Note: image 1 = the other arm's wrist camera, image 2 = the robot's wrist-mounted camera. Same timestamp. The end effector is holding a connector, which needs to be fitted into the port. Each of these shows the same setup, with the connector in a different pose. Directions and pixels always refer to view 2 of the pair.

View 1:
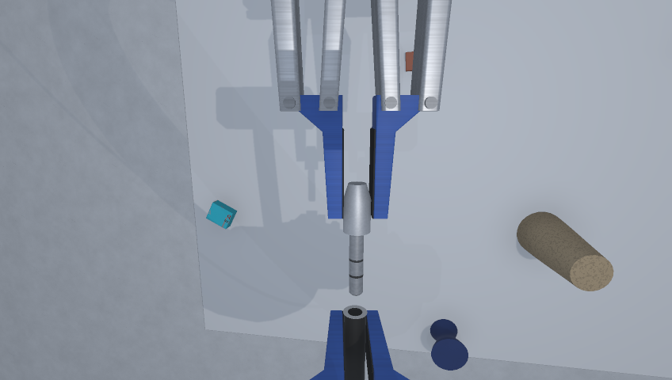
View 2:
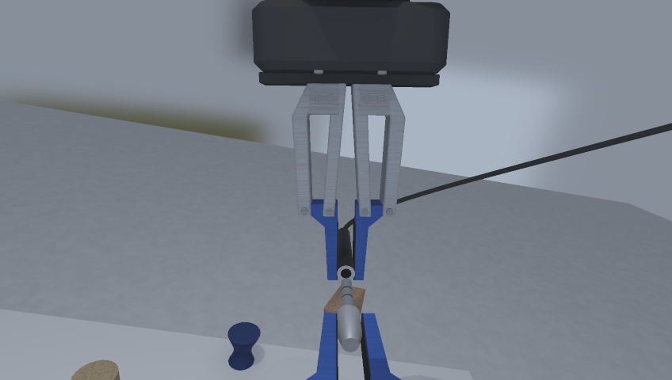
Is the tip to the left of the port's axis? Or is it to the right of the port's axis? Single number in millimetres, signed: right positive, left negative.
0
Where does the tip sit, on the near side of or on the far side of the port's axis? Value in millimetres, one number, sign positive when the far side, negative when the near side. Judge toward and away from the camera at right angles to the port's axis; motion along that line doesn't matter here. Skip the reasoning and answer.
0
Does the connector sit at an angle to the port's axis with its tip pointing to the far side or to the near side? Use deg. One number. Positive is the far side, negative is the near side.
0.0
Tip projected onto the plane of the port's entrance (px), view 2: [345, 273]
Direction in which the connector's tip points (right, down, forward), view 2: [-0.01, -0.30, 0.95]

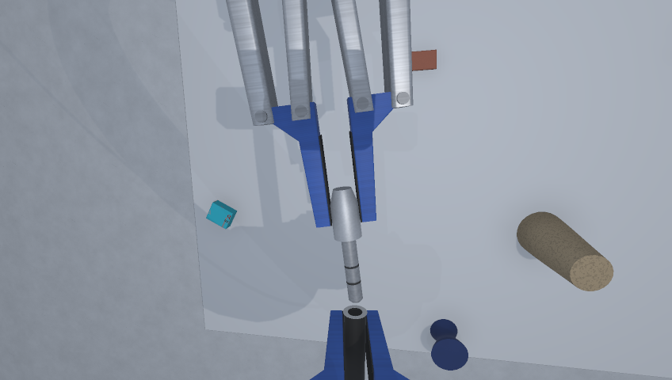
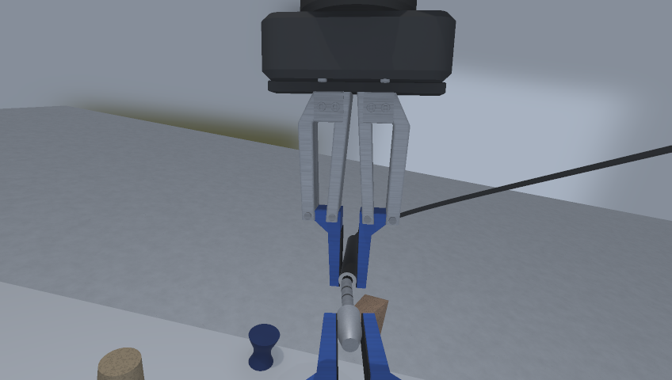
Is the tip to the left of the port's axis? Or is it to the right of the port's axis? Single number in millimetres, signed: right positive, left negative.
-1
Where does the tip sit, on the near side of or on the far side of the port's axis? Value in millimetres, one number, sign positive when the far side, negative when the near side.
-4
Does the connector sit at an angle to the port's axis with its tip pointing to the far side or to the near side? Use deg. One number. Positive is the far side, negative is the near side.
-0.5
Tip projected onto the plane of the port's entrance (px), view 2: [347, 274]
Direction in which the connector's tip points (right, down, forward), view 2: [-0.01, -0.30, 0.95]
